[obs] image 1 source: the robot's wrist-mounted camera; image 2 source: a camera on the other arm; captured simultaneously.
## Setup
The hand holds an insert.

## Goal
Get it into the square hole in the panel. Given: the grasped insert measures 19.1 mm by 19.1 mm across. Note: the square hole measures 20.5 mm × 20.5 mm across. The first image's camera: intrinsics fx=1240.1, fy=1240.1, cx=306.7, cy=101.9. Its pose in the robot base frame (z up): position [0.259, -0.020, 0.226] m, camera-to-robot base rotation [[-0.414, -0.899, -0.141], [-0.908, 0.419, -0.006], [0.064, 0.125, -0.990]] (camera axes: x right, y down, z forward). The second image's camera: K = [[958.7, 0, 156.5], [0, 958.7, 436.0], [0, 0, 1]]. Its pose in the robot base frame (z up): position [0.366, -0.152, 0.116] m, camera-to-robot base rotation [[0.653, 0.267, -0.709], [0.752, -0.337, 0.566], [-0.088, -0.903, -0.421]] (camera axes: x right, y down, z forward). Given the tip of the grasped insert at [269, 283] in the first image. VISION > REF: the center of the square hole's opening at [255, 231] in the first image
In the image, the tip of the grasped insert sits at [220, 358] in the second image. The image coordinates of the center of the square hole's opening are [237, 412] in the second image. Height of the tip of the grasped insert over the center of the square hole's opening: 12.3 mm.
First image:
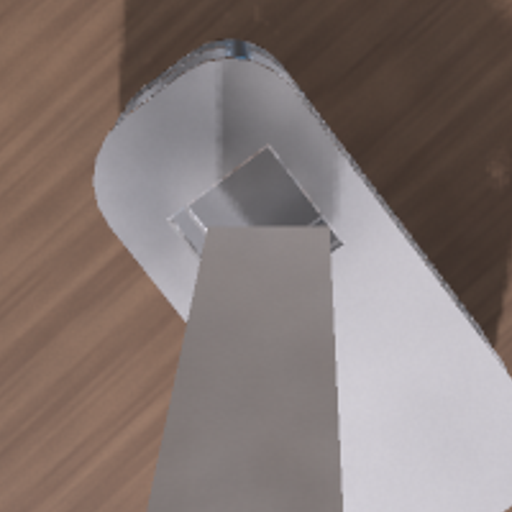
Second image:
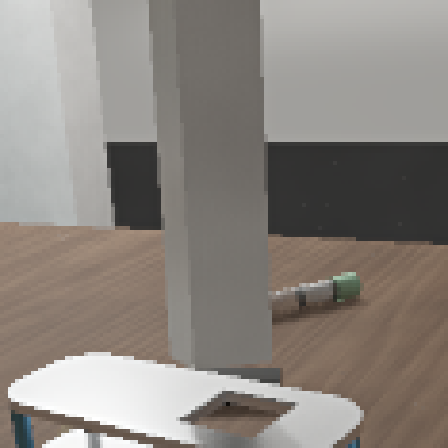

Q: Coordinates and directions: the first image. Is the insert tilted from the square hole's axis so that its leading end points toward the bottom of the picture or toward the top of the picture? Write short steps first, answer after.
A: Leading end at [269, 283]
50 mm back along its center line: [256, 452]
If it were straight, that would be at [283, 397]
The difference has a component of 56.7 px toward the bottom of the picture
At about 8.04 px/mm, that's 56.7 / 8.04 = 7.1 mm
Its rear end leans asin(7.1 / 50) = 8° that way, so its leading end points toward the top of the picture
Final answer: Up
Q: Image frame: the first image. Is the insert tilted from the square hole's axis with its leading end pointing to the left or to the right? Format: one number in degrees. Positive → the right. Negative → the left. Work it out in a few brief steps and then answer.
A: Leading end at [269, 283]
50 mm back along its center line: [256, 452]
If it were straight, that would be at [283, 397]
The difference has a component of 26.7 px to the left
At about 8.38 px/mm, that's 26.7 / 8.38 = 3.2 mm
Its rear end leans asin(3.2 / 50) = 4° that way, so its leading end points to the right
Final answer: +4
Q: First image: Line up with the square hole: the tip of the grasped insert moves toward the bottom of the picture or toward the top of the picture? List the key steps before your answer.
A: Leading end at [269, 283], square hole at [255, 231]
Gap along the axis ≈ 12.3 mm
Pushed straight in, it lands at [266, 263]
Its miss has a component of 32.2 px toward the bottom of the picture
Scale that way ≈ 5.81 px/mm
Offset = 32.2 / 5.81 = 5.5 mm
Final answer: Up
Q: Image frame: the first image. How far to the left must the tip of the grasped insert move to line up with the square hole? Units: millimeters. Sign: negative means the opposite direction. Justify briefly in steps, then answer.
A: Leading end at [269, 283], square hole at [255, 231]
Gap along the axis ≈ 12.3 mm
Pushed straight in, it lands at [266, 263]
Its miss has a component of 10.5 px to the right
Scale that way ≈ 5.95 px/mm
Offset = 10.5 / 5.95 = 1.8 mm
Final answer: +1.8
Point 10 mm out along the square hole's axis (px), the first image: [257, 245]
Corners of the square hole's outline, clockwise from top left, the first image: [169, 220], [268, 147], [340, 242], [243, 314]
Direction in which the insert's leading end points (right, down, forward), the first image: [0.00, -0.26, 0.96]
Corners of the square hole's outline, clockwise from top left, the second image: [178, 420], [225, 390], [296, 404], [251, 436]
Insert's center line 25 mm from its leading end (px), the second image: [215, 253]
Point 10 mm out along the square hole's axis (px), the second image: [235, 373]
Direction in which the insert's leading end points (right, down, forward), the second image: [0.07, 0.96, 0.28]
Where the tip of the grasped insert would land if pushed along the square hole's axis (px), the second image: [223, 405]
